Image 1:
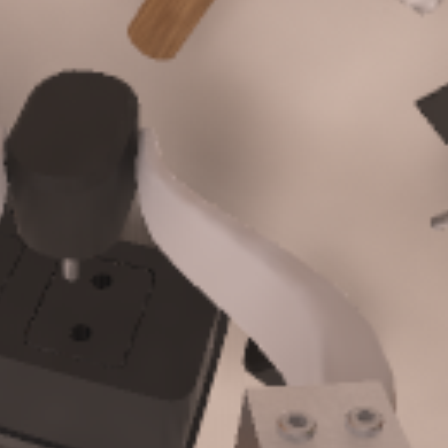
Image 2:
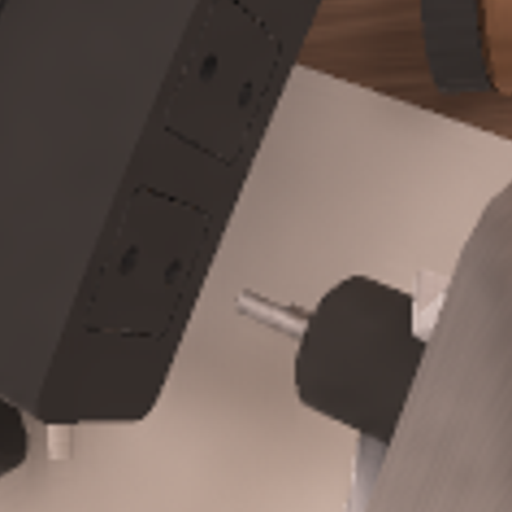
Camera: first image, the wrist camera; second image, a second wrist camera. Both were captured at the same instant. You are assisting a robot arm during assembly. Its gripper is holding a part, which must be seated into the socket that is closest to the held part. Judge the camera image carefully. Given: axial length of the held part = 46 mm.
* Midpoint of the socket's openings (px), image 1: (91, 306)
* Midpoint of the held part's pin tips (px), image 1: (83, 243)
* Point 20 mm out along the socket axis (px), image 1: (91, 260)
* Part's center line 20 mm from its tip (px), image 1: (79, 195)
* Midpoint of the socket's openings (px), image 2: (151, 267)
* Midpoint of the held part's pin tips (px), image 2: (265, 307)
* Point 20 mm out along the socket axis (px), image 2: (235, 305)
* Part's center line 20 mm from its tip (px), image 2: (354, 346)
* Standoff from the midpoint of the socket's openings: 2.6 cm
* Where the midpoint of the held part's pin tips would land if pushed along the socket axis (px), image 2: (155, 258)
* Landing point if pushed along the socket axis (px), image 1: (84, 304)
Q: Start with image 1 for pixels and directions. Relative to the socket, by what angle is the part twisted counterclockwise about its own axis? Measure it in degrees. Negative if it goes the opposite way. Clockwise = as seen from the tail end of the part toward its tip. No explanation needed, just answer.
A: 0
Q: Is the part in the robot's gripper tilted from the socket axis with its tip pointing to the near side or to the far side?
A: Far side
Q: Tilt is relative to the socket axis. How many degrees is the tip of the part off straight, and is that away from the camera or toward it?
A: 6°, away from the camera
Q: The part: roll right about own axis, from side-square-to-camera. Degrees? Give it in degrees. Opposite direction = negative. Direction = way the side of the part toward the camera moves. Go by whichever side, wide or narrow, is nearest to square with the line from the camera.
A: -23
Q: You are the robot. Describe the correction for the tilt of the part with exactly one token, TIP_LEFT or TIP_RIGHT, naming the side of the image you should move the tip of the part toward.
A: TIP_LEFT
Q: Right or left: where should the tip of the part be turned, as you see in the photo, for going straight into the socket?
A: left
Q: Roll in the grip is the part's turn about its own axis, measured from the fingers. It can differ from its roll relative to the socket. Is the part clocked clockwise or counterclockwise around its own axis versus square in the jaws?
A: Clockwise
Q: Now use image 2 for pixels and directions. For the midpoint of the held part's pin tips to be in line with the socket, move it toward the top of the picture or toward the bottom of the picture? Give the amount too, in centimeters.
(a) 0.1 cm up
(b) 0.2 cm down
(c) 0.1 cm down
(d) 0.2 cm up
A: b
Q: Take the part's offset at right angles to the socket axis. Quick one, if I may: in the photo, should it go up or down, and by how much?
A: Down, 2 mm
